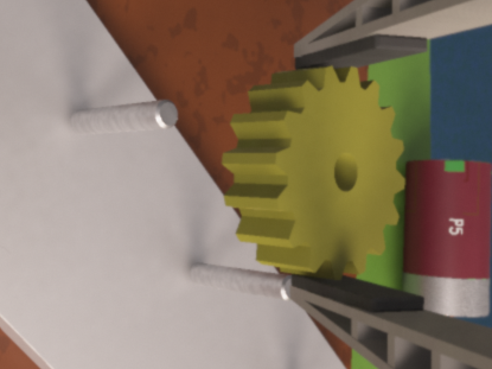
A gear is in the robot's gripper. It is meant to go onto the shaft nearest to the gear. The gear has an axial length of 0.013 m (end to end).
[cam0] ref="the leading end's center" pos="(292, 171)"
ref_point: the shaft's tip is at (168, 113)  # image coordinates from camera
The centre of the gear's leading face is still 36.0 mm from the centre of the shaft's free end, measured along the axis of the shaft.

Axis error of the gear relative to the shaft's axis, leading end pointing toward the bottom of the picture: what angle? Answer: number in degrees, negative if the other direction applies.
-1
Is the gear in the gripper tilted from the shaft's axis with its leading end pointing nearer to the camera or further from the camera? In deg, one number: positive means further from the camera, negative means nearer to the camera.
-1
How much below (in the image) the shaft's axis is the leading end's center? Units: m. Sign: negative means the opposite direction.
+0.013
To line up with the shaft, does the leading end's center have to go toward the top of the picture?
Yes
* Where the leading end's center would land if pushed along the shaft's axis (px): (172, 171)
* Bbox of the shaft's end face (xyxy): [159, 102, 177, 125]
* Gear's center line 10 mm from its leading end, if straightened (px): (334, 171)
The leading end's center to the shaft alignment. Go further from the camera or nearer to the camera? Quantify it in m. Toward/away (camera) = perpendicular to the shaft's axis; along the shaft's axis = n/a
0.000 m
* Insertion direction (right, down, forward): [-0.62, 0.02, 0.79]
